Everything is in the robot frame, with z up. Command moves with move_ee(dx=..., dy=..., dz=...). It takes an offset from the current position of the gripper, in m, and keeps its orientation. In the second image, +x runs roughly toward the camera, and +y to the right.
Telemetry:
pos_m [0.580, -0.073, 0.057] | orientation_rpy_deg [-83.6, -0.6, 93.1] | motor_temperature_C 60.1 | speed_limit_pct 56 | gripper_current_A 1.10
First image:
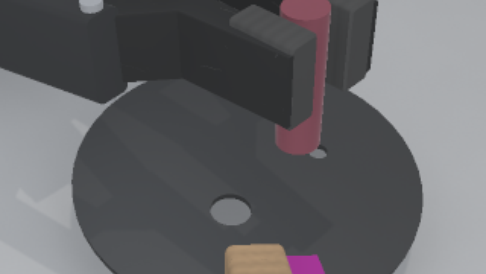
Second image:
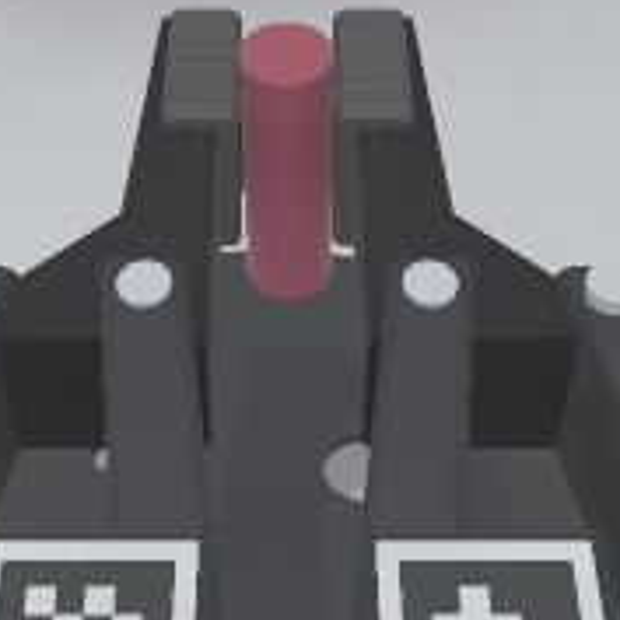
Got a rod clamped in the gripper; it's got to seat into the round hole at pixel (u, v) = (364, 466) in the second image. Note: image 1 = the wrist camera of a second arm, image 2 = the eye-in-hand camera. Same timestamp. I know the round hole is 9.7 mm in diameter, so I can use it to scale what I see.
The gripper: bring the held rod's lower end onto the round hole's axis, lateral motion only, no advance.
move_ee(dx=0.009, dy=0.010, dz=0.000)
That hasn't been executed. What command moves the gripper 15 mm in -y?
move_ee(dx=0.000, dy=-0.015, dz=0.000)
